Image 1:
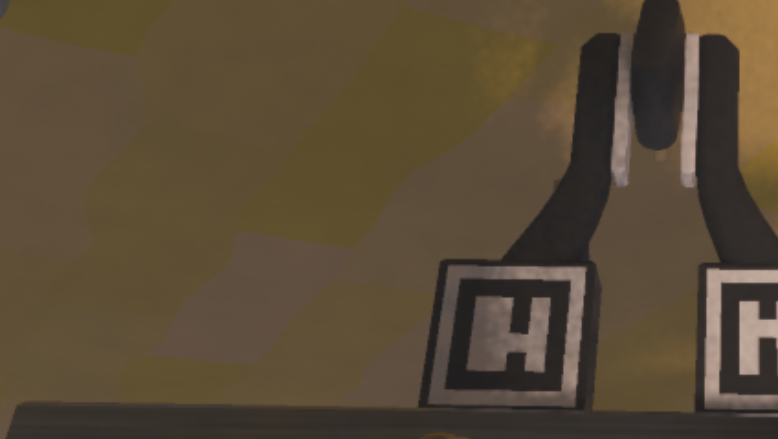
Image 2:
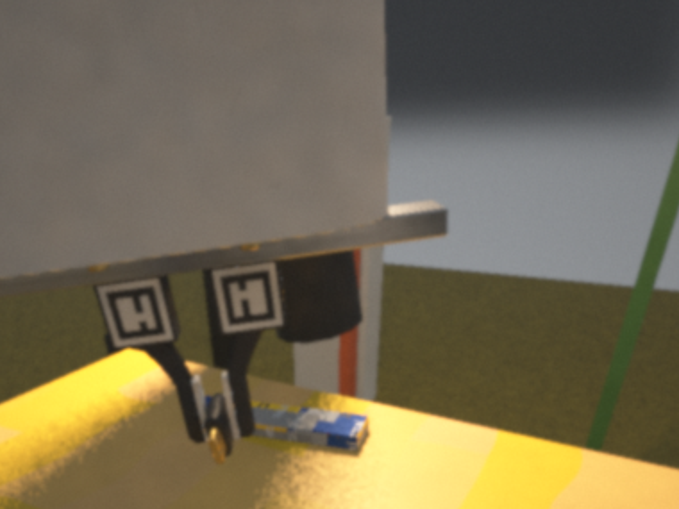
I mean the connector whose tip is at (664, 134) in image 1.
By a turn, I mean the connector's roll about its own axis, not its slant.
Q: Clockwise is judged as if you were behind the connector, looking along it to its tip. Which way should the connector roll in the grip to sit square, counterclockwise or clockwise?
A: counterclockwise

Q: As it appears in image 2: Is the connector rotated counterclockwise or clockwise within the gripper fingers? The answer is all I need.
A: counterclockwise

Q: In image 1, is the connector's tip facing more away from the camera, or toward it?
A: away

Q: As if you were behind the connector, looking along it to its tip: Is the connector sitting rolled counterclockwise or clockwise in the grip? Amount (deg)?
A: 8° clockwise

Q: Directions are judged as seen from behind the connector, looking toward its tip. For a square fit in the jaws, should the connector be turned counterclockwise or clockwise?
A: counterclockwise
